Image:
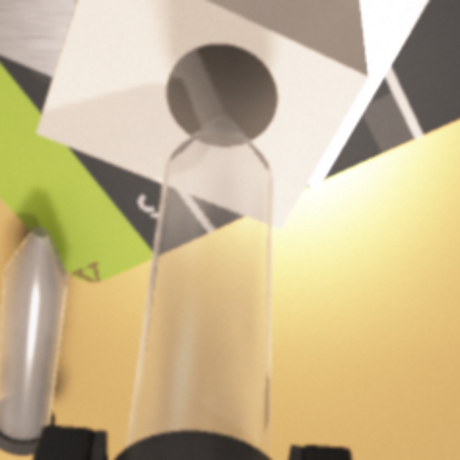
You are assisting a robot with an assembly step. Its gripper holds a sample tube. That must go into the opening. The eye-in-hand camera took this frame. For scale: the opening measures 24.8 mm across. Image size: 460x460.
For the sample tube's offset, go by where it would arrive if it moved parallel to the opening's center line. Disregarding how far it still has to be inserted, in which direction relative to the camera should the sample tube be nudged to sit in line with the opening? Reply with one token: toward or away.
toward
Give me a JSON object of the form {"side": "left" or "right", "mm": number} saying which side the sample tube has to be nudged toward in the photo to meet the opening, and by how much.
{"side": "left", "mm": 0.6}
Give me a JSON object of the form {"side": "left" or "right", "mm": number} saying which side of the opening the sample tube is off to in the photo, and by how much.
{"side": "right", "mm": 0.6}
